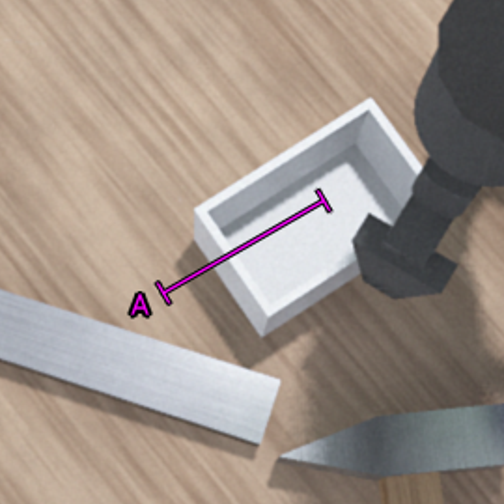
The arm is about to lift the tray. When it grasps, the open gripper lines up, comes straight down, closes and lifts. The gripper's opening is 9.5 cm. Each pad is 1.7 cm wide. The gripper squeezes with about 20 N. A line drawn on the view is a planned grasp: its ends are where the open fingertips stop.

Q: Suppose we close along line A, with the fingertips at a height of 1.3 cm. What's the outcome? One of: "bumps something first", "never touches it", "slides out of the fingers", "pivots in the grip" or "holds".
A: holds
